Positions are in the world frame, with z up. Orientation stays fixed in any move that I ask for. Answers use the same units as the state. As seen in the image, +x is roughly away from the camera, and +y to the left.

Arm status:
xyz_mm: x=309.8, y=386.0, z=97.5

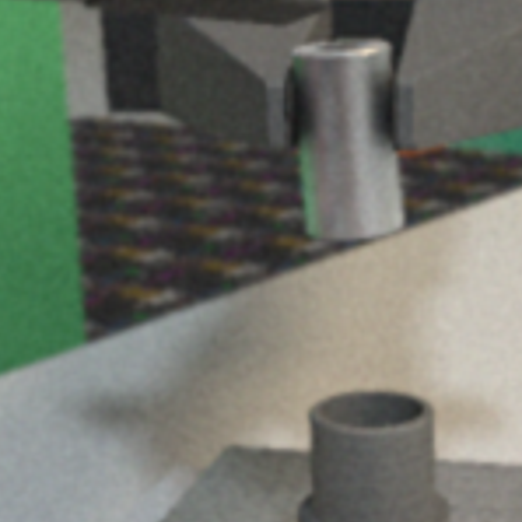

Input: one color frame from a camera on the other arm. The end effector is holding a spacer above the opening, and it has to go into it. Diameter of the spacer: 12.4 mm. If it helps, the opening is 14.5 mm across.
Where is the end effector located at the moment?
x=309.8, y=386.0, z=97.5
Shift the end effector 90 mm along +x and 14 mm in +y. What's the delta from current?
x=90.0, y=14.0, z=0.0
